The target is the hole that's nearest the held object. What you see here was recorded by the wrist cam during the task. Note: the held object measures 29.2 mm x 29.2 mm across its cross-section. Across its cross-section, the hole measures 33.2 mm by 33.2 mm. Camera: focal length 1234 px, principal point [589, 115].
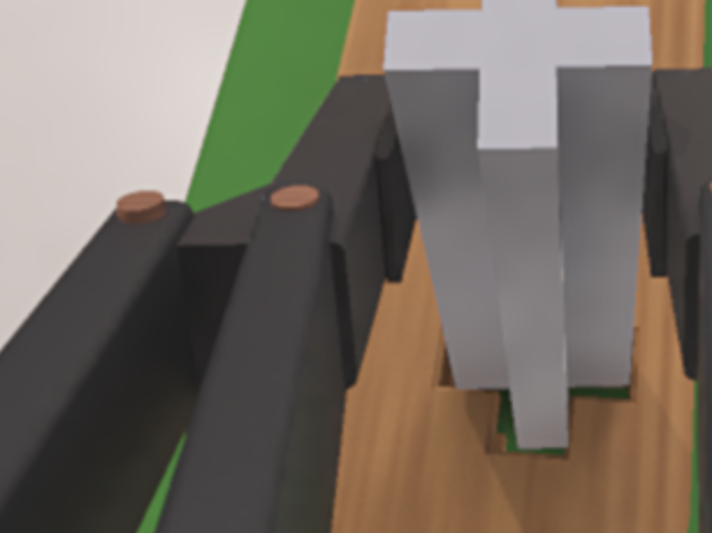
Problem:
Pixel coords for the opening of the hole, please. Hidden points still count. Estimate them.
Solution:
[537, 357]

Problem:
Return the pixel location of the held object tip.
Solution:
[542, 364]

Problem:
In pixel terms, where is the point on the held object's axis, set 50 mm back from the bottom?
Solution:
[531, 218]

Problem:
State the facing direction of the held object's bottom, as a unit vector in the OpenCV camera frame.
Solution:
[0.00, 0.57, 0.82]

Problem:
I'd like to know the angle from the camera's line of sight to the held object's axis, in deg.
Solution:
23°

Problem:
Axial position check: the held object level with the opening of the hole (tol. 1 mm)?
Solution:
No

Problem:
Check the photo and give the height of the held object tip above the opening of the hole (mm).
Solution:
3.0 mm

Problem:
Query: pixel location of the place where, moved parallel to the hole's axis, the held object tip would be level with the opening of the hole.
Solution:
[543, 371]

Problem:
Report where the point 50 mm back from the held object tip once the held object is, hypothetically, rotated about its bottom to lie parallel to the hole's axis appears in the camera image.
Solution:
[531, 218]

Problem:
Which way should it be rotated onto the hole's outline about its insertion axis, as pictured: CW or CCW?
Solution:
CW

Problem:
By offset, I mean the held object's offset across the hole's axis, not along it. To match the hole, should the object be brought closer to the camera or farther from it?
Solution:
Farther

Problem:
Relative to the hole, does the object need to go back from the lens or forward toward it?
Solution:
Back from the lens, 2.6 mm.

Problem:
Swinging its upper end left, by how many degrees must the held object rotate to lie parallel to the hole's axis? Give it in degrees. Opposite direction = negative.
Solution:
0

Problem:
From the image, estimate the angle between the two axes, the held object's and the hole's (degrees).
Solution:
0°
